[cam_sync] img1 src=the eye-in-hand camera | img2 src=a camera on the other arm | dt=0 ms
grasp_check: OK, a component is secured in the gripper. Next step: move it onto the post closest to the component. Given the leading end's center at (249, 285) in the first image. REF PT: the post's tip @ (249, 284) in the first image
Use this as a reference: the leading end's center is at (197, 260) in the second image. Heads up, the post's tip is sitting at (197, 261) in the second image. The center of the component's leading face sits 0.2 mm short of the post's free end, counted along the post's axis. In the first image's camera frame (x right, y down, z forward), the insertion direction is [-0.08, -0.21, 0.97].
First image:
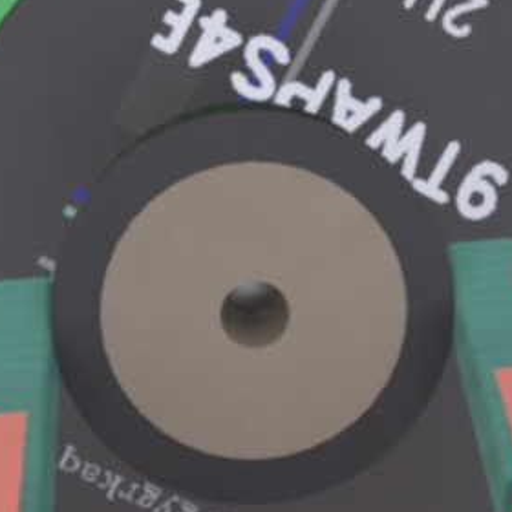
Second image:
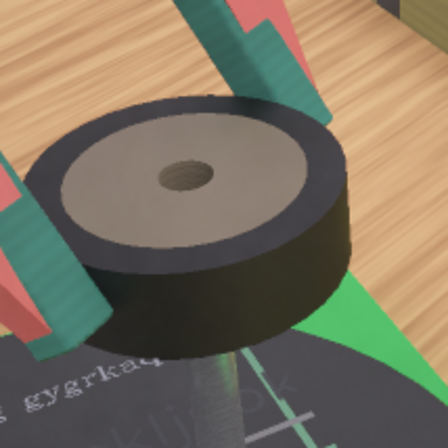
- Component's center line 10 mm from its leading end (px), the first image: (252, 303)
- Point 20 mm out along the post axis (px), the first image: (256, 323)
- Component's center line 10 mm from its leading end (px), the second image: (190, 207)
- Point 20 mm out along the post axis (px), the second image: (183, 152)
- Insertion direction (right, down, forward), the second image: [0.00, 0.86, 0.52]
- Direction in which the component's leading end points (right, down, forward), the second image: [0.00, 0.86, 0.52]
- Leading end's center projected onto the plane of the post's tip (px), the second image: (197, 261)
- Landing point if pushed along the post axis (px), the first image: (249, 284)
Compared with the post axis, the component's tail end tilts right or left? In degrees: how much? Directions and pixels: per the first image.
0.1° right
